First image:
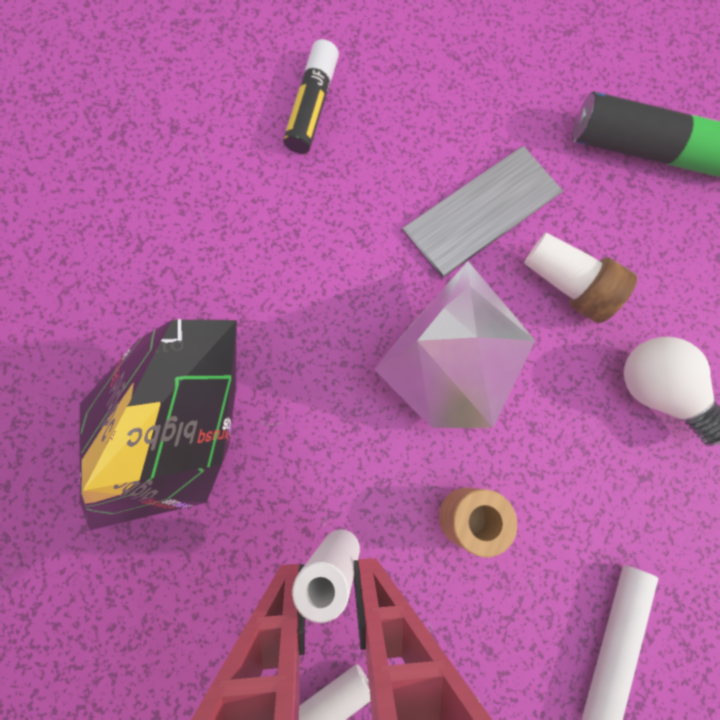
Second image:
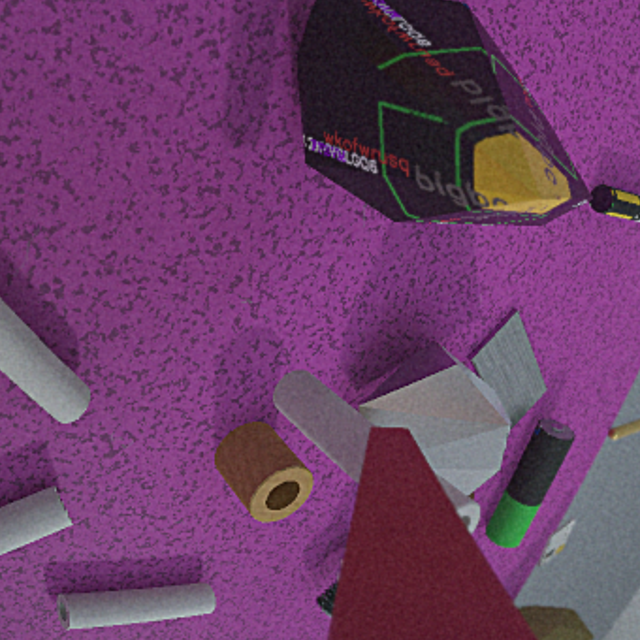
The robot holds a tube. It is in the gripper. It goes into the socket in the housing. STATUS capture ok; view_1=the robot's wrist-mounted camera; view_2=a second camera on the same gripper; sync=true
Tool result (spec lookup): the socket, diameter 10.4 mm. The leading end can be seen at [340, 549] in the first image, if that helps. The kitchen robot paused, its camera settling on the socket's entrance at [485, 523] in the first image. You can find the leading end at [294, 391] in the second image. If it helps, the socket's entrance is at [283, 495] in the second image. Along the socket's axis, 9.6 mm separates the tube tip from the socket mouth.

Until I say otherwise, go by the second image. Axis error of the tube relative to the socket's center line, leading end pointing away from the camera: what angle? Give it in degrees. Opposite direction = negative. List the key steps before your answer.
Leading end at [294, 391]
20 mm back along its center line: [351, 441]
If it were straight, that would be at [351, 449]
The difference has a component of 5.6 px closer to the camera
At about 3.01 px/mm, that's 5.6 / 3.01 = 1.9 mm
Its tail end leans asin(1.9 / 20) = 5° that way, so its leading end points farther from the camera
Answer: +5
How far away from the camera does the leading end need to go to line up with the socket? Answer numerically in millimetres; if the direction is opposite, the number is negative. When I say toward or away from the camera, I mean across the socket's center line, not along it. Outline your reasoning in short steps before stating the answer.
The second image: leading end at [294, 391], socket at [283, 495]
The first image: leading end at [340, 549], socket at [485, 523]
Let g be the gap along the axis, d the offset away from the second image's camera, and s the offset to the right in the second image
s ≈ 18.0 mm
In the second image it looks -15.3 mm out along the axis: 0.82 g + 0.56 d - 0.04 s = -15.3
In the first image it looks 18.5 mm across the axis (down is positive): -0.76 d - 0.65 s = 18.5
Solving: g = 9.4 mm, d = -39.7 mm
Answer: +39.7
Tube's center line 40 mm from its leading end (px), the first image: [325, 581]
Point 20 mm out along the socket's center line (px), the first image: [509, 530]
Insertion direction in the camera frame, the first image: [-0.07, 0.21, 0.98]
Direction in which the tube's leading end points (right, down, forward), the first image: [0.04, 0.20, 0.98]
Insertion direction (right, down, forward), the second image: [-0.65, -0.37, 0.66]
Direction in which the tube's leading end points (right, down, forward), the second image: [-0.66, -0.27, 0.70]
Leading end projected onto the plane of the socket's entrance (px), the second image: [271, 366]
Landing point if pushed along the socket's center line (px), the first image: [339, 544]
